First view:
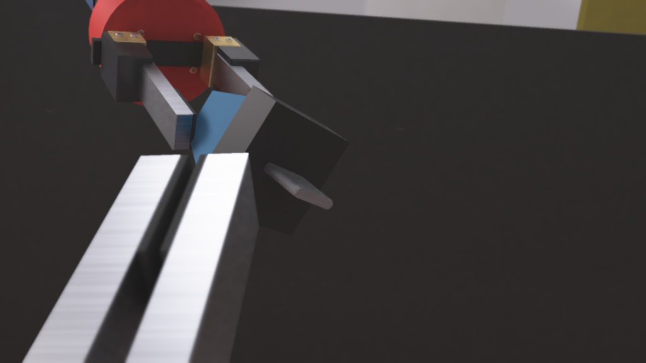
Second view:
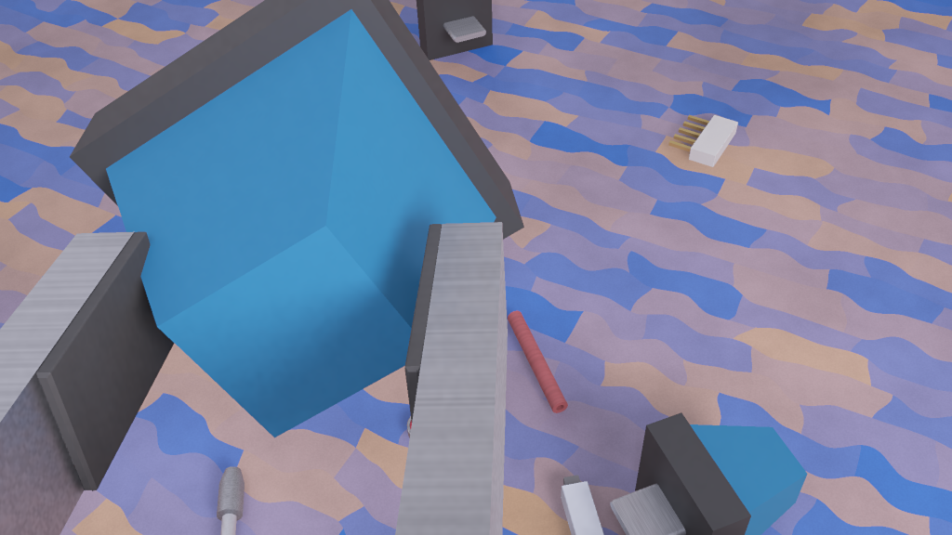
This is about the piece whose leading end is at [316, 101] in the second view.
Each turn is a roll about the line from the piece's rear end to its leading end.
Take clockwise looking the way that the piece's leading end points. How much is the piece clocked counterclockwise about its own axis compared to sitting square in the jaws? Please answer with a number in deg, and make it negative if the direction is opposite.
28
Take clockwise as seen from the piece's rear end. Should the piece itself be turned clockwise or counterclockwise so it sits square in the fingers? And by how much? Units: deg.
Clockwise, 28°
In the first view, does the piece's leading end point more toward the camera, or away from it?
Toward
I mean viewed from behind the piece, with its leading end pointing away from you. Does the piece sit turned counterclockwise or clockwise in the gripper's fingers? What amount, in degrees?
Counterclockwise, 28°
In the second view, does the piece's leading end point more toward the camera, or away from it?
Away
